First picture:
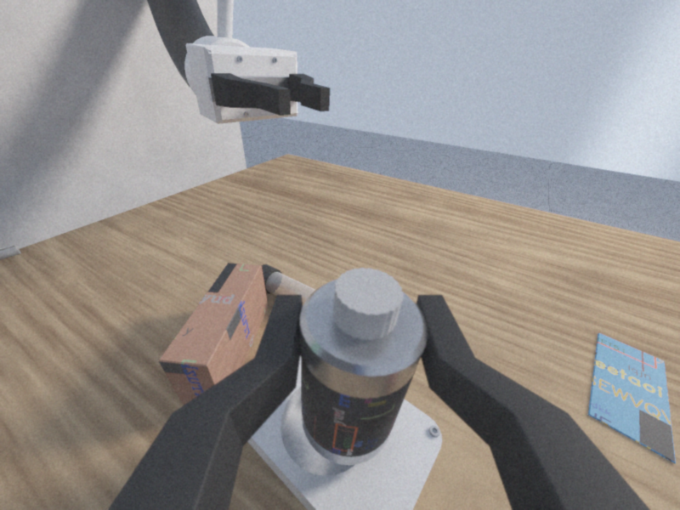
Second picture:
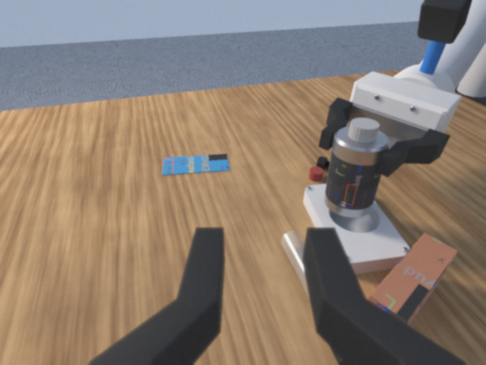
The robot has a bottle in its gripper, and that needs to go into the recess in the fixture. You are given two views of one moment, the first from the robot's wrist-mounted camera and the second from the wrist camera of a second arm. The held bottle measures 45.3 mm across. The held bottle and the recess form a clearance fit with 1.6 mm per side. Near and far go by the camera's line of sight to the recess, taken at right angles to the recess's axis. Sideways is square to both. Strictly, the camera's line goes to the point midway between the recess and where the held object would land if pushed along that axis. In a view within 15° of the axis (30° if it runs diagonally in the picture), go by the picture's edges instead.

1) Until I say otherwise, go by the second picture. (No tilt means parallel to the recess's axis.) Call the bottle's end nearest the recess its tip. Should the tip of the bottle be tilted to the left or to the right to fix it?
The tip should be tilted to the left.
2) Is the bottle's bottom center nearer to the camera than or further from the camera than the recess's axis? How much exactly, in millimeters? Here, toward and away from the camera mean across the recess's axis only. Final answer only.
4 mm further
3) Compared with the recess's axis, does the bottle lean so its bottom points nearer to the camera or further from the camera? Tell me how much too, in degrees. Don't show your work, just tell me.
1° nearer
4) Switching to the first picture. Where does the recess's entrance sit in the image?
(327, 419)
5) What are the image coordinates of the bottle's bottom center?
(346, 413)
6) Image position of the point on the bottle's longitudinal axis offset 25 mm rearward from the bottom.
(351, 386)
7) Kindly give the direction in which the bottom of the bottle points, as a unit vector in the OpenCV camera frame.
[-0.07, 0.81, 0.58]
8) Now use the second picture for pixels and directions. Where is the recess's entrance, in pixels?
(354, 214)
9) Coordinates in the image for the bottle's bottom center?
(347, 203)
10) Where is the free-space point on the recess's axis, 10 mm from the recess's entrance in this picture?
(356, 207)
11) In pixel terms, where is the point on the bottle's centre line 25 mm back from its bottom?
(351, 182)
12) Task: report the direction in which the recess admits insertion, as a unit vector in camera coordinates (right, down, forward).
[-0.01, 0.79, 0.61]
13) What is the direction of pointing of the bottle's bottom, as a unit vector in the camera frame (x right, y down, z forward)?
[0.02, 0.81, 0.58]
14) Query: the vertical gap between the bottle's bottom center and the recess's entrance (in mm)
9
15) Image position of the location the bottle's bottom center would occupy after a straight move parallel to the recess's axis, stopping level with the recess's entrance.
(345, 210)
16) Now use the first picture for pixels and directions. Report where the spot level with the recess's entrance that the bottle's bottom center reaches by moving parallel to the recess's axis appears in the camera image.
(345, 421)
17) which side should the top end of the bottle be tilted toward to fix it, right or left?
left
